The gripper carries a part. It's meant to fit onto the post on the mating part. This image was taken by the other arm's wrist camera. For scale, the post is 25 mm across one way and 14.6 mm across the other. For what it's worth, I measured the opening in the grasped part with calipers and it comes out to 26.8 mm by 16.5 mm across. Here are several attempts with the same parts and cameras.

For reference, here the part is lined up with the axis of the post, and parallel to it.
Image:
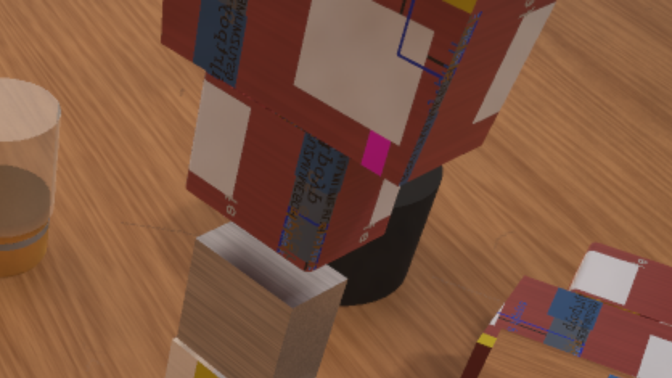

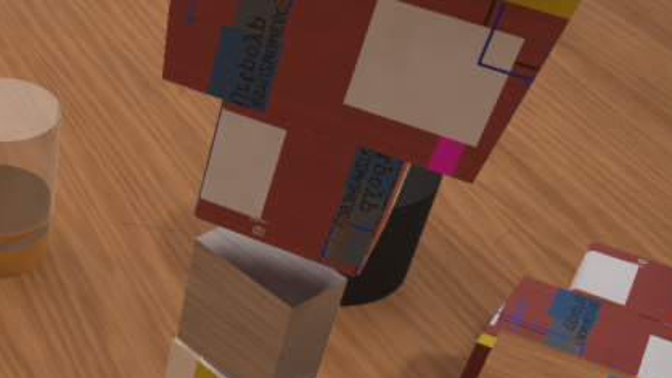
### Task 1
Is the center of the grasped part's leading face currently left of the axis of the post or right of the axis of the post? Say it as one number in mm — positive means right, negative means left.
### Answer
1.8
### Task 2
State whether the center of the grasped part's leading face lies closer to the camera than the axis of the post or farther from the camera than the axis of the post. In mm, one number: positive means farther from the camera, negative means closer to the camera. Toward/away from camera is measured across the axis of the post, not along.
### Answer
1.3
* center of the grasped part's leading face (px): (290, 218)

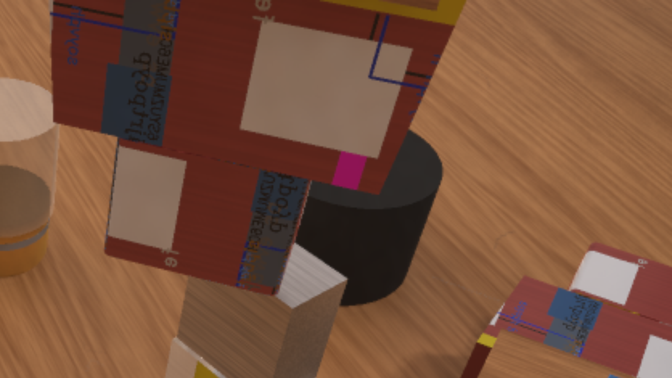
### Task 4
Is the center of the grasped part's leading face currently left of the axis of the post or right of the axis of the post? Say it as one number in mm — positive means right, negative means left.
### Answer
-12.7
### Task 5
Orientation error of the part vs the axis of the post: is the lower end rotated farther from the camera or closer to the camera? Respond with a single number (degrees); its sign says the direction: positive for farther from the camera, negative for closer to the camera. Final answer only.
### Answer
0
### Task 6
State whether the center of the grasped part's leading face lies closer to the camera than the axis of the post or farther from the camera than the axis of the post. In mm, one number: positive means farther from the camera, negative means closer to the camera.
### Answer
-9.5
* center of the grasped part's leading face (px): (201, 243)

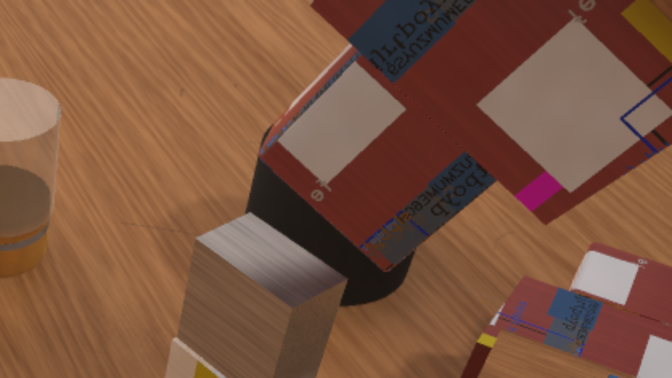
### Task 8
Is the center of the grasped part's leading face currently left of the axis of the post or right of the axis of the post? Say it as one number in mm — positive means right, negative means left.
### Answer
7.3
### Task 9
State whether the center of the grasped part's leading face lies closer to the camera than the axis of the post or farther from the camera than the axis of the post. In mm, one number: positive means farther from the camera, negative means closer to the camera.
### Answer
5.2
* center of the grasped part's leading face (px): (329, 194)

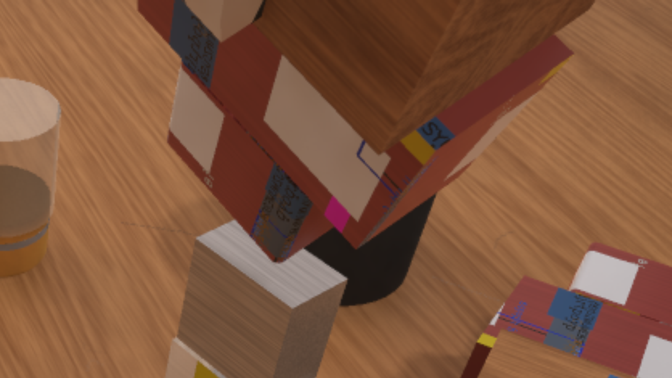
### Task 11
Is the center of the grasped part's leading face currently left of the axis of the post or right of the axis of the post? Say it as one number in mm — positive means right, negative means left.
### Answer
-4.6
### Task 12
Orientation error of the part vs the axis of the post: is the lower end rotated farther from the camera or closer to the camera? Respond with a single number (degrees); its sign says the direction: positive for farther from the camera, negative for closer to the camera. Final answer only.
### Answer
26
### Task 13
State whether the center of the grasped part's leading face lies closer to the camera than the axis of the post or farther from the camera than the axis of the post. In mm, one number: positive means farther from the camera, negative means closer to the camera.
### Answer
-1.5
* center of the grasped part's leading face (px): (265, 170)

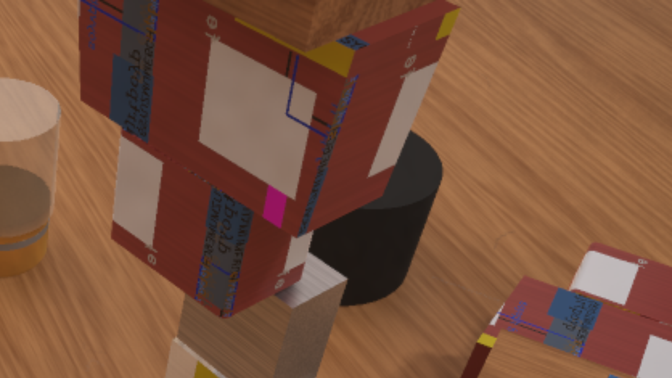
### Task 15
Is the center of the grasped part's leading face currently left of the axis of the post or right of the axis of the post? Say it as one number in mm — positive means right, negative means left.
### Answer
-11.9
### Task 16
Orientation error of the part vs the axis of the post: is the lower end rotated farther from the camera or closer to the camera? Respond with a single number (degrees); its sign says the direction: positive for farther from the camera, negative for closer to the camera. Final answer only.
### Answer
-1
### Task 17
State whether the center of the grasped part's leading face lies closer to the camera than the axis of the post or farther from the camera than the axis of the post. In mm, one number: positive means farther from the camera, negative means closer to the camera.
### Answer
-4.6
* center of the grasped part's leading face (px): (203, 257)

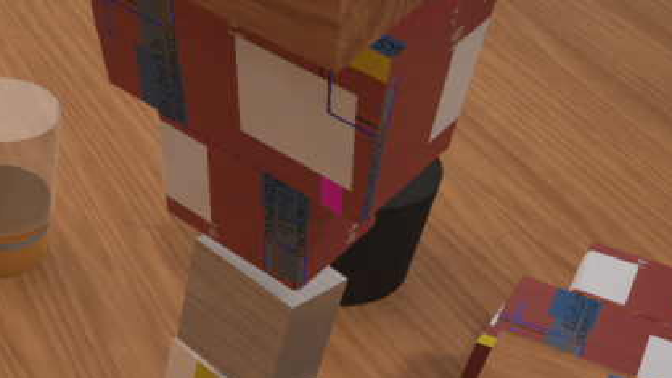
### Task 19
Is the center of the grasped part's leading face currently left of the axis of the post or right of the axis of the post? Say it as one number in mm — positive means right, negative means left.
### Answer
-2.3
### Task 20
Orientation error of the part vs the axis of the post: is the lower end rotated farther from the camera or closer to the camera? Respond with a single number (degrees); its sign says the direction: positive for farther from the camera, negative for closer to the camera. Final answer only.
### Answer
14
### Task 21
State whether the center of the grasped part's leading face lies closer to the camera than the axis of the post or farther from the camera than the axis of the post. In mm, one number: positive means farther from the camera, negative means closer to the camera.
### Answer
-4.5
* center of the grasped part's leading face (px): (267, 215)
